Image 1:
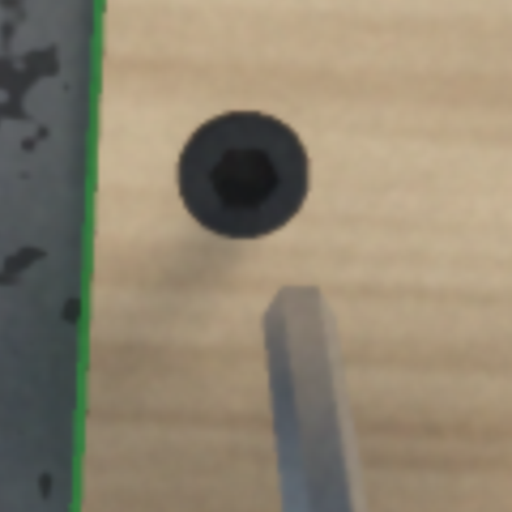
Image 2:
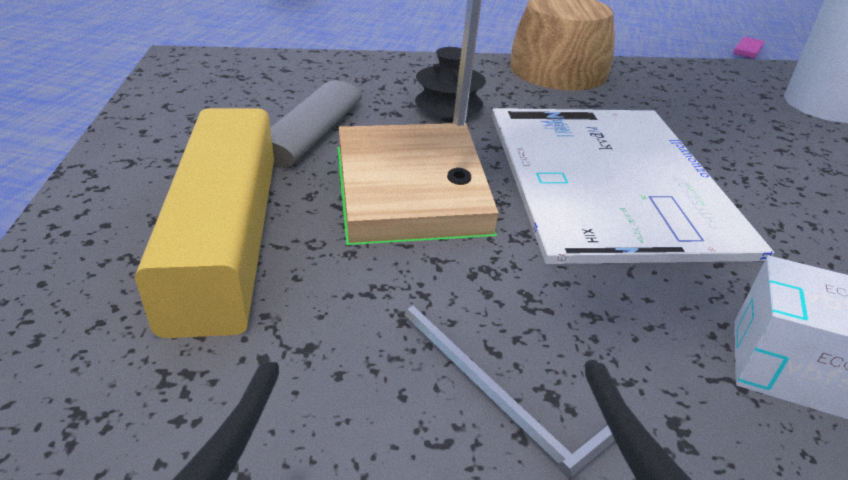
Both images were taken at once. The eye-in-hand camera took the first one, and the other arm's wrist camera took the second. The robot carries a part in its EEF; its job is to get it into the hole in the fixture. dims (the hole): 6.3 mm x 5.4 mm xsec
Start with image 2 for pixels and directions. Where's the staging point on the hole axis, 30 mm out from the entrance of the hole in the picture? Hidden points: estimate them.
[466, 121]

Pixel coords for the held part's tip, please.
[459, 123]

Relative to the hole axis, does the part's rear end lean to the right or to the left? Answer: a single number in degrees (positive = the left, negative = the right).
0

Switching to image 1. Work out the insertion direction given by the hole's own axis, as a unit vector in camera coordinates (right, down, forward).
[0.00, -0.38, 0.93]

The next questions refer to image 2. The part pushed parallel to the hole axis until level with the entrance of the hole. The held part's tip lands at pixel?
[452, 174]

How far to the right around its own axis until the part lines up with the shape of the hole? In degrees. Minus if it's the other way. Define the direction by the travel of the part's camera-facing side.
-3

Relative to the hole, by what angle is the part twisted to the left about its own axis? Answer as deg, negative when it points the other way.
-3

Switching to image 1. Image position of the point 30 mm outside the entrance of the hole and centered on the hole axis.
[257, 314]

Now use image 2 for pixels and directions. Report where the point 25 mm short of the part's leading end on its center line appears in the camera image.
[465, 72]

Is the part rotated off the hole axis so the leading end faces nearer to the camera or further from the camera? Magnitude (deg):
0°

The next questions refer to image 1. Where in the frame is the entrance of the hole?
[244, 179]

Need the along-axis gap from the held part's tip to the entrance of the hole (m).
0.0290

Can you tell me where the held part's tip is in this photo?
[298, 314]

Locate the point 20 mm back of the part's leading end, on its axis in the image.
[313, 425]

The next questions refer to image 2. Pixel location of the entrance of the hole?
[459, 174]

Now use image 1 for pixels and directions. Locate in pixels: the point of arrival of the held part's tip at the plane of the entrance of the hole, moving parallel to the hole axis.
[280, 183]
